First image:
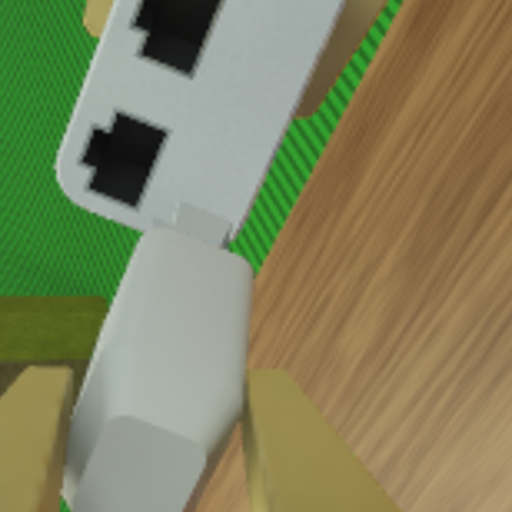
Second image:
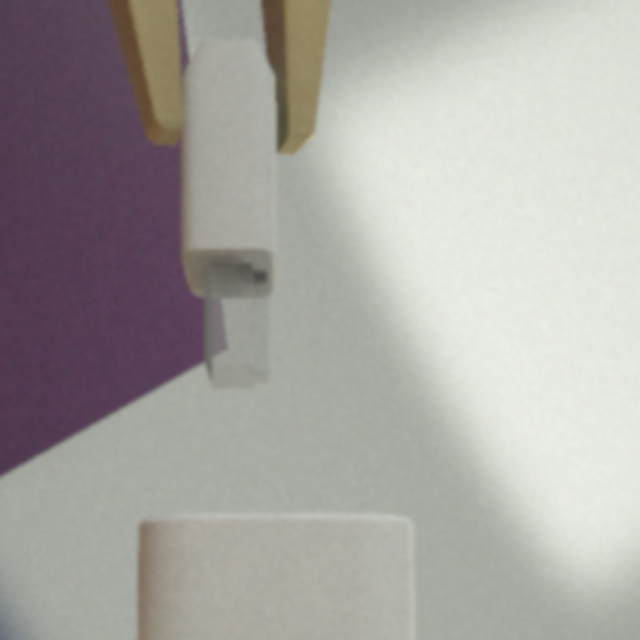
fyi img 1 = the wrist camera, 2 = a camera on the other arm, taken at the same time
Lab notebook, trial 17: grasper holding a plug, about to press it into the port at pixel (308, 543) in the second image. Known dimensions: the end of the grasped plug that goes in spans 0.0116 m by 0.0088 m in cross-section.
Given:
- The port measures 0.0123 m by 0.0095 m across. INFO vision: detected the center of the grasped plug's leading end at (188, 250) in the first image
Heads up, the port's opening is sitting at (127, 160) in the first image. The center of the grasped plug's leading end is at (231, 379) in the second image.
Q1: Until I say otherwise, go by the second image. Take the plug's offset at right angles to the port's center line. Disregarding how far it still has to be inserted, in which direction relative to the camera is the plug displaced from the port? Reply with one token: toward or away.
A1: toward
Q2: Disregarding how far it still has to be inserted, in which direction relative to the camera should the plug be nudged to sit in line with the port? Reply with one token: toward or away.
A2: away
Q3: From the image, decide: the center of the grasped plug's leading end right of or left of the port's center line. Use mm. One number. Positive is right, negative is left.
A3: -11
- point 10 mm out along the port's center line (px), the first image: (116, 186)
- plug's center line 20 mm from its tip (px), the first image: (171, 328)
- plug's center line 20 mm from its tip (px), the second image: (231, 244)
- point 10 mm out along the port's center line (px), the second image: (308, 474)
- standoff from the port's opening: 24 mm
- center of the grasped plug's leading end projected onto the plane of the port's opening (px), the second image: (230, 542)
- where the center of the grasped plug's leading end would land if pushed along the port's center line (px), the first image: (205, 180)
